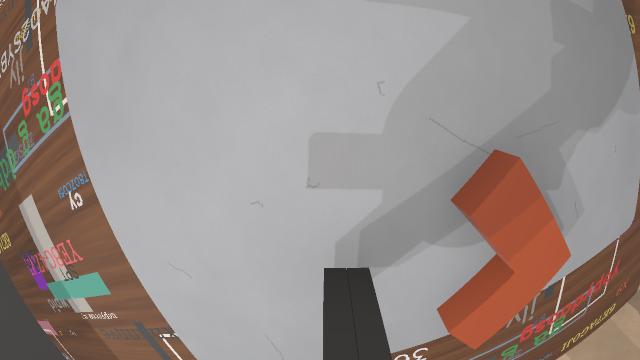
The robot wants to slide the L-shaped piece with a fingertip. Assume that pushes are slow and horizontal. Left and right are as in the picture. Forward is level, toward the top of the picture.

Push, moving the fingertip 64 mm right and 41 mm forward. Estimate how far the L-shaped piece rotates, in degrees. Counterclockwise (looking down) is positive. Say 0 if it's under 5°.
-31

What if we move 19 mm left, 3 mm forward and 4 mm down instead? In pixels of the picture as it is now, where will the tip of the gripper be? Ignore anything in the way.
[299, 271]

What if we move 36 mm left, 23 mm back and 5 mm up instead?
[261, 328]

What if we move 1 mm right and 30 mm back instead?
[344, 334]
